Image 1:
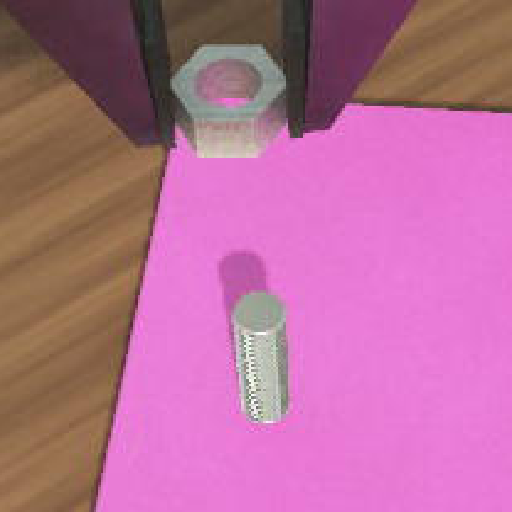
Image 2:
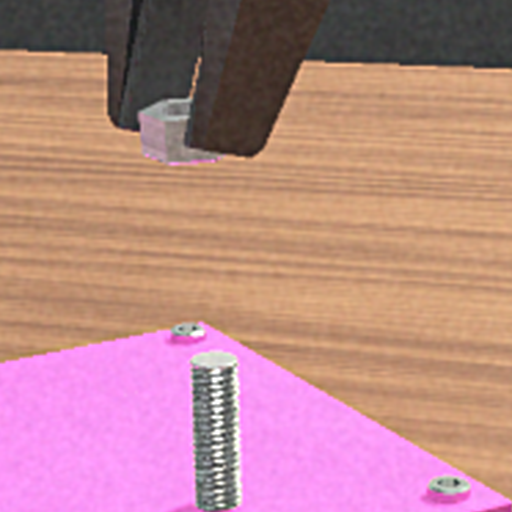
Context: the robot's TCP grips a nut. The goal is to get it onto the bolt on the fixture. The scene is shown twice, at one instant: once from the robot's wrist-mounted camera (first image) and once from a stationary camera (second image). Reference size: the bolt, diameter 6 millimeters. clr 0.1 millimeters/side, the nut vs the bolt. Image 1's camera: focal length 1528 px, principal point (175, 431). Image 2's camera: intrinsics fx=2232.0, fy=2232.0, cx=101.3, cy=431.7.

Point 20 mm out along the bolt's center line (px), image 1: (251, 191)
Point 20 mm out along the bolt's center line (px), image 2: (209, 196)
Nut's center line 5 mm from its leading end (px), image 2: (188, 109)
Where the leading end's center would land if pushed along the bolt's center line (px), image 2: (197, 368)
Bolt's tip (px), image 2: (213, 358)
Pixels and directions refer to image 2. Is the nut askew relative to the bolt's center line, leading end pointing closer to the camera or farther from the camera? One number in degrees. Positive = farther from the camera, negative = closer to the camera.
1
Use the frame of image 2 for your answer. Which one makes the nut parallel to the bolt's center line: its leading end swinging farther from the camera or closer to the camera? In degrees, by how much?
Closer, 1 degree
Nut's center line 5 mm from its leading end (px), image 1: (228, 83)
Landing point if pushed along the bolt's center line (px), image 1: (244, 286)
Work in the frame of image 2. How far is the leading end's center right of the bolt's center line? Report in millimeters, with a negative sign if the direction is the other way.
-1.9
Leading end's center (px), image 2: (190, 152)
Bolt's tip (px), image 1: (259, 311)
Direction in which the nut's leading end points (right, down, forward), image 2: [0.07, 0.92, 0.38]
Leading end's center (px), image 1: (231, 121)
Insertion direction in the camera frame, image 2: [0.05, 0.93, 0.36]
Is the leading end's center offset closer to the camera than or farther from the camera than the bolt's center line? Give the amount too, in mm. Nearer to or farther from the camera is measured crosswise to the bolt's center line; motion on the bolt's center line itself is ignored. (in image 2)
Closer, 3.3 mm
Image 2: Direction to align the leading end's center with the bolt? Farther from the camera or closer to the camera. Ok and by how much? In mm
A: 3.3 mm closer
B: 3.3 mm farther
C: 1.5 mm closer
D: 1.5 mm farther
B
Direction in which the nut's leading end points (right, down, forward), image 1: [0.09, 0.54, 0.84]
